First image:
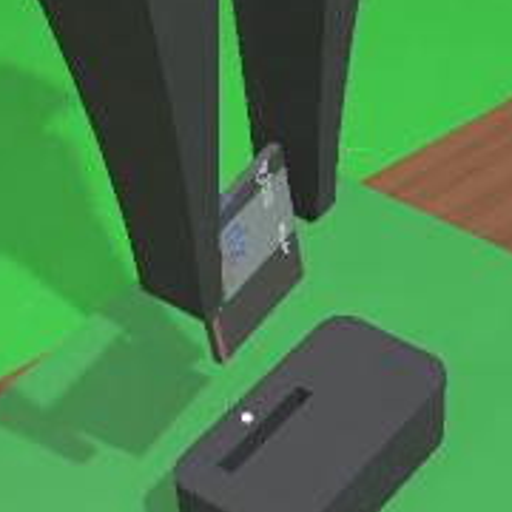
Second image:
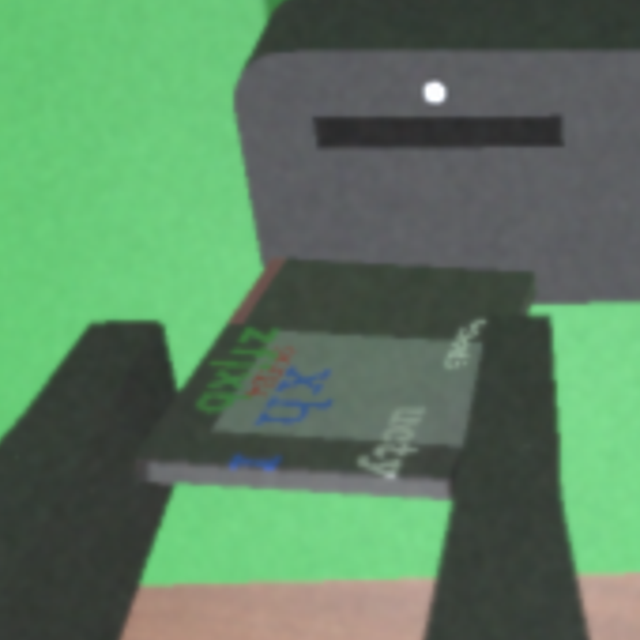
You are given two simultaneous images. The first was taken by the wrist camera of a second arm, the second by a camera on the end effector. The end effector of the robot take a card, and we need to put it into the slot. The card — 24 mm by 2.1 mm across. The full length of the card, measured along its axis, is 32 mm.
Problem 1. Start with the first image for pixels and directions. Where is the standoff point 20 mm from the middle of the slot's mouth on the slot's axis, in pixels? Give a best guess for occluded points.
[260, 353]
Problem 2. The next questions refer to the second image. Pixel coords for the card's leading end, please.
[405, 274]
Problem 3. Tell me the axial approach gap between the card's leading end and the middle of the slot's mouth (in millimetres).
29.0
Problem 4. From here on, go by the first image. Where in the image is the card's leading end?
[259, 318]
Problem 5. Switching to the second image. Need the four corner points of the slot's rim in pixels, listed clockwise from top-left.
[312, 117], [562, 115], [564, 147], [317, 149]
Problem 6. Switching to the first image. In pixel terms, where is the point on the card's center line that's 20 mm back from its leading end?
[242, 240]
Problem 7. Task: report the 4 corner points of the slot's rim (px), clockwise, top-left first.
[216, 465], [298, 385], [313, 393], [231, 473]
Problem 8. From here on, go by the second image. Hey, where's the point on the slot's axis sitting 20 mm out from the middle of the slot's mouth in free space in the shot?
[416, 222]
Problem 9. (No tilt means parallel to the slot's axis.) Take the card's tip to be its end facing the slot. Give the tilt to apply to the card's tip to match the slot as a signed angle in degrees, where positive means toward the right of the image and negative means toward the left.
-8°
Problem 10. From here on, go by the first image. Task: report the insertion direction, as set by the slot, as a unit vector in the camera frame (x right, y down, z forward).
[-0.03, 0.64, 0.77]
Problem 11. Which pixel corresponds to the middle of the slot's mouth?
[265, 428]
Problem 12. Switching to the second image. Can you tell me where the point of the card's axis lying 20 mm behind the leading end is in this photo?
[338, 394]
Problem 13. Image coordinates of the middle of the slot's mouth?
[439, 132]
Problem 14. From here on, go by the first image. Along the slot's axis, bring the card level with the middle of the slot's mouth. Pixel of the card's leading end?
[268, 430]
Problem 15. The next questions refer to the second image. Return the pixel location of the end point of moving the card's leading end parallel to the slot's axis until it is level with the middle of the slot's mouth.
[440, 137]
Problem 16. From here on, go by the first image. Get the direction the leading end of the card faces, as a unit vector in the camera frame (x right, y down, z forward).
[0.05, 0.55, 0.83]
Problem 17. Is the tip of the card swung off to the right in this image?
Yes.
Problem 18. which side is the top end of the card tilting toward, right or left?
left
